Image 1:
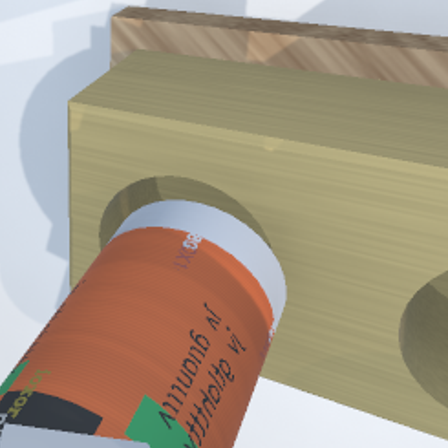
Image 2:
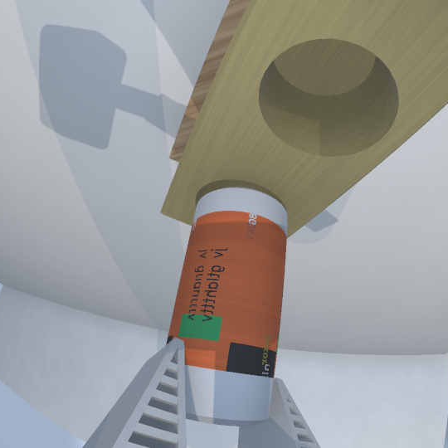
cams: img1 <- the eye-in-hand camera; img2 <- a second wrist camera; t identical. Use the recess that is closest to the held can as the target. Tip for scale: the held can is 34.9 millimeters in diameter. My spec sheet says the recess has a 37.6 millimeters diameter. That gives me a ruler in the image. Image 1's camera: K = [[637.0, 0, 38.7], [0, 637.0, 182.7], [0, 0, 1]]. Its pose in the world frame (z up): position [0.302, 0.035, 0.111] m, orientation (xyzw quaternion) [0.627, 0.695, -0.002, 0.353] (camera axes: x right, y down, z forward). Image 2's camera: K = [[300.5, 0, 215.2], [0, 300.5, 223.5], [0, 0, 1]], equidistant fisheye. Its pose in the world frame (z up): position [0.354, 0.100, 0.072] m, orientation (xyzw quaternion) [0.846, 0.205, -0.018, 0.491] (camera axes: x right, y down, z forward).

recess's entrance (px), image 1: (181,257)
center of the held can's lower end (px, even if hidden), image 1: (198,268)
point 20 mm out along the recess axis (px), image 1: (146,314)
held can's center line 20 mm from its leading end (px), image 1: (161,335)
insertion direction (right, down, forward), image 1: [0.49, -0.44, 0.75]
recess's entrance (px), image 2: (240,211)
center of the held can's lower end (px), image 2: (242,211)
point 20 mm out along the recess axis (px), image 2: (229,254)
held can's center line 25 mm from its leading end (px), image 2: (233,272)
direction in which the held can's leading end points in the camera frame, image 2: [0.16, -0.86, 0.48]
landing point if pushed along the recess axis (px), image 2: (243,205)
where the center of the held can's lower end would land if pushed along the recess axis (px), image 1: (202,260)
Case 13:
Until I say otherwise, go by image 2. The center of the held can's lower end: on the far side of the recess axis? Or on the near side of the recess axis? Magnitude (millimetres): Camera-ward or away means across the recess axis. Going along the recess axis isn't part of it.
4.3 mm to the near side
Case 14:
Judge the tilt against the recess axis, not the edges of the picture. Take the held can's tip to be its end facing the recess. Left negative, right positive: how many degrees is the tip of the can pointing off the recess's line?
-4.4°
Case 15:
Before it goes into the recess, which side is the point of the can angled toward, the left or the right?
It's angled toward the left.
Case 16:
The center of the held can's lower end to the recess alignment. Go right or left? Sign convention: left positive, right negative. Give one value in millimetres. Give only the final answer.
0.7
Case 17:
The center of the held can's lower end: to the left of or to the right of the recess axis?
right
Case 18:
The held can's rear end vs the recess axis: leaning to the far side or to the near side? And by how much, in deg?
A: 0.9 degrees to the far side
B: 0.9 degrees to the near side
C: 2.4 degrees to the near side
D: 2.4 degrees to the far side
D
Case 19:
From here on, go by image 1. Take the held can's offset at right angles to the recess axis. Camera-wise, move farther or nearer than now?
Farther
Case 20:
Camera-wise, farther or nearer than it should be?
Nearer
